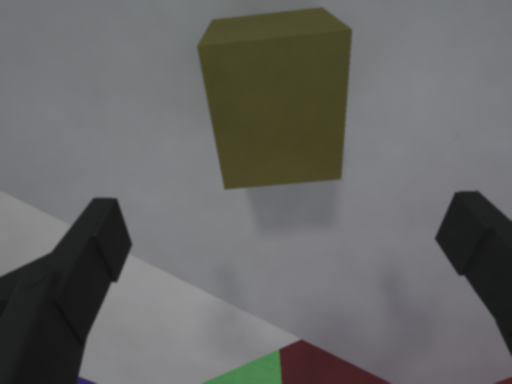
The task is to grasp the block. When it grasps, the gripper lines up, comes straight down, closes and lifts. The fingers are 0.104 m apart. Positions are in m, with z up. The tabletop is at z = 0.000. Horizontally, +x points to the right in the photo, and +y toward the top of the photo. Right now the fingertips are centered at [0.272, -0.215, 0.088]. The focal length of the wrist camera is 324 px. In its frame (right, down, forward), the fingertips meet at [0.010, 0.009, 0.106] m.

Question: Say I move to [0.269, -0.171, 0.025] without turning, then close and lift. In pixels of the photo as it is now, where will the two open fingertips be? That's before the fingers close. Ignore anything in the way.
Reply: [139, 35] and [398, 31]

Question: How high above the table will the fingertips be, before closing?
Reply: 0.025 m

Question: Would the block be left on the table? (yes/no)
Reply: no

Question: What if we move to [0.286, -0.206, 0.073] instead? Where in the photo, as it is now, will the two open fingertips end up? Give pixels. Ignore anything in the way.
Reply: [174, 175] and [473, 169]

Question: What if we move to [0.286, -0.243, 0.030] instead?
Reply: [200, 188] and [398, 184]

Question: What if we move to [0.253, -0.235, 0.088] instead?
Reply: [86, 264] and [372, 259]

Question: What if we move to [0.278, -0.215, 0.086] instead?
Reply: [146, 217] and [459, 211]

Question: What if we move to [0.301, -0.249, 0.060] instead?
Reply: [226, 235] and [452, 231]

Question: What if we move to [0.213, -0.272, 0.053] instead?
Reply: [57, 261] and [260, 257]
